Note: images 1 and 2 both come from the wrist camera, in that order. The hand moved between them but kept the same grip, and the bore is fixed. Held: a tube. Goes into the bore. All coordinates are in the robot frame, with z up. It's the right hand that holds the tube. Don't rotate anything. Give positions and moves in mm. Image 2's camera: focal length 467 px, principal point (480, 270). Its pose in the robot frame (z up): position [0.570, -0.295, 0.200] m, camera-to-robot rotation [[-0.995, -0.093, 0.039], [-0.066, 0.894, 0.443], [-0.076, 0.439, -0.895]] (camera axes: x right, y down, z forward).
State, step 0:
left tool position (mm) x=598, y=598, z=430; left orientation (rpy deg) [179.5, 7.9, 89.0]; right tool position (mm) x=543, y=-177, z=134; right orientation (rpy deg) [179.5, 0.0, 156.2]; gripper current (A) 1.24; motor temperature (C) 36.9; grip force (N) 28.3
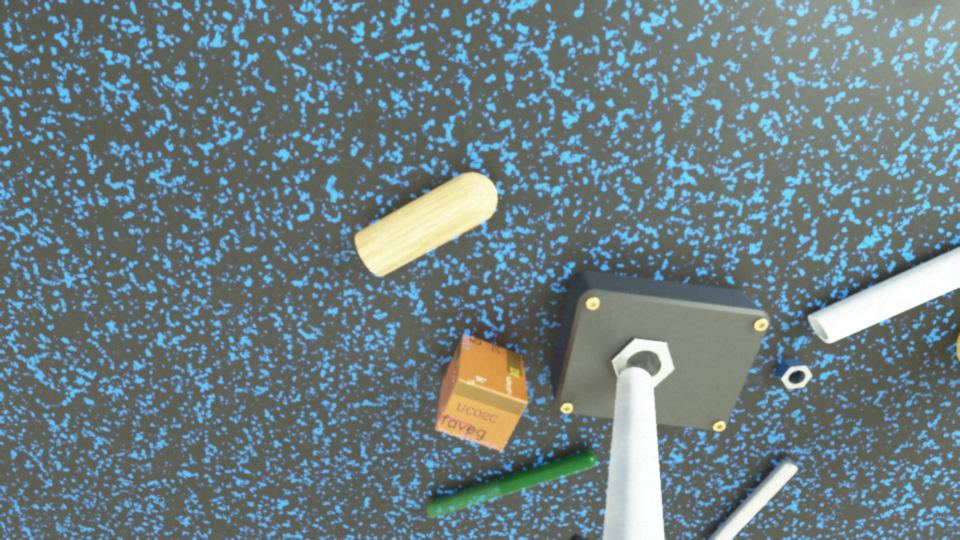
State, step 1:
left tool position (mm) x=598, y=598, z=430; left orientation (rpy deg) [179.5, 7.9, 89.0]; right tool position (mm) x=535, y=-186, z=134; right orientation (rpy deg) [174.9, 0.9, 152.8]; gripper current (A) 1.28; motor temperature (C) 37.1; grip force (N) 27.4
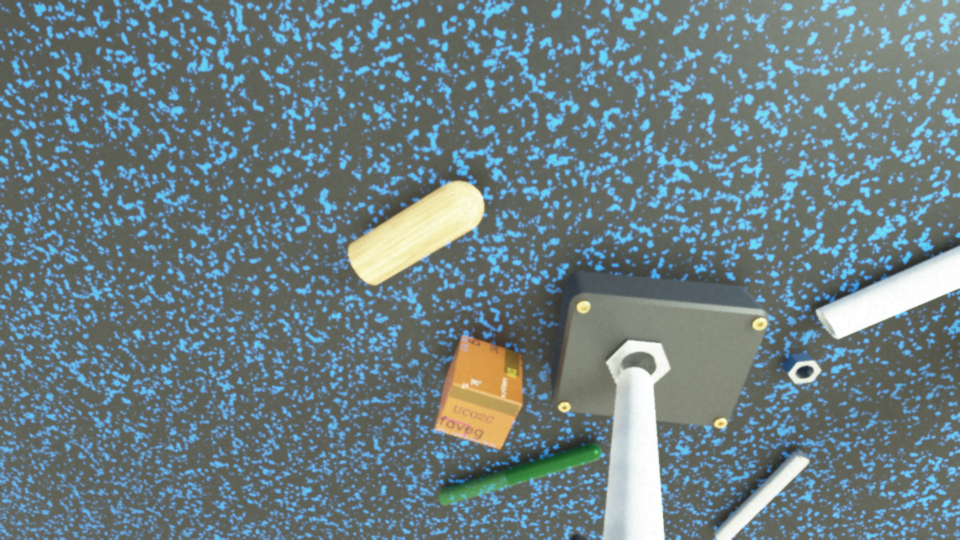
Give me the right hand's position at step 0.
x=543, y=-177, z=134

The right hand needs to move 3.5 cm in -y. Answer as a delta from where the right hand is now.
x=0, y=-35, z=0
